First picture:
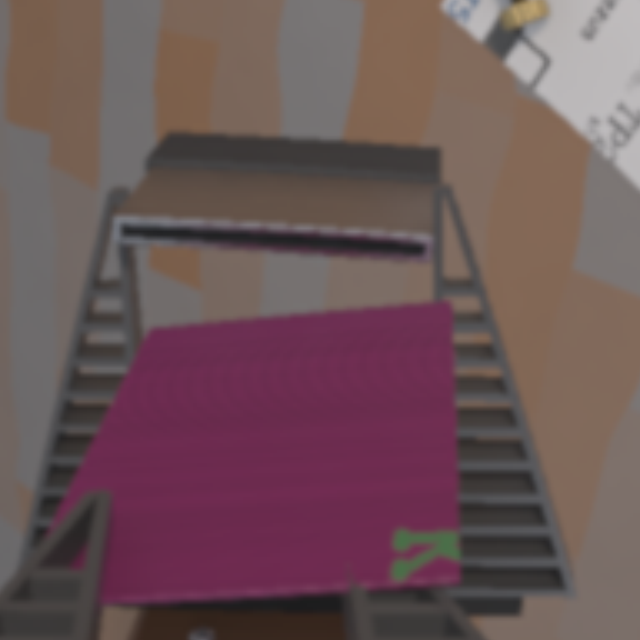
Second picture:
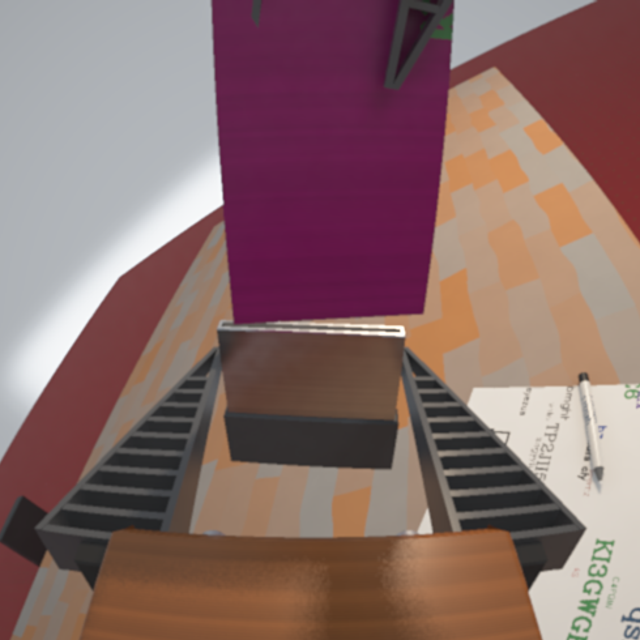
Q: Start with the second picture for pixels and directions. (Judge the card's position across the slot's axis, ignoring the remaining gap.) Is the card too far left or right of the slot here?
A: right
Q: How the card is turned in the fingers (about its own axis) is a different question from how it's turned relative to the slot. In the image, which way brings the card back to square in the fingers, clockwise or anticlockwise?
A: clockwise
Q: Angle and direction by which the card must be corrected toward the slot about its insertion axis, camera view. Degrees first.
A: 10° clockwise
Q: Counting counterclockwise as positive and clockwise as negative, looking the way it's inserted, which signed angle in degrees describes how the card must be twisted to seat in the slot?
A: -10°
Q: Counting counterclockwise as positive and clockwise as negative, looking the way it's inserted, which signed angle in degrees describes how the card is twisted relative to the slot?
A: 10°
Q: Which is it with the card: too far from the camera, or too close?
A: Too close to the camera, 10.7 mm.
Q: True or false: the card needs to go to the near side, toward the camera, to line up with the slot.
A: False
